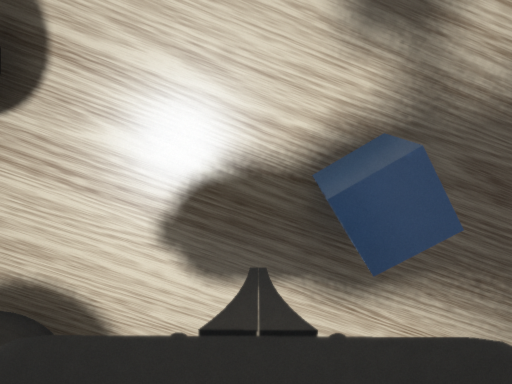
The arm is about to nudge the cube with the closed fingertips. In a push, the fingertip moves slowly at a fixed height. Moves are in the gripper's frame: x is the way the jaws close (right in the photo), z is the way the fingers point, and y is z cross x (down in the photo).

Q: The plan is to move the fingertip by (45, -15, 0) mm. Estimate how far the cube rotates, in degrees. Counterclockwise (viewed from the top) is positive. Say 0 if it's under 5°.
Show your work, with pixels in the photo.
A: The push goes from (258, 279) to (376, 246).
In the photo, it goes mostly right.
The center of mass is at (379, 199). Projected to the push's height, it's at (390, 209).
The push's line passes below the center of mass.
Pushing right, below the center of mass, turns it counterclockwise.
Answer: 19
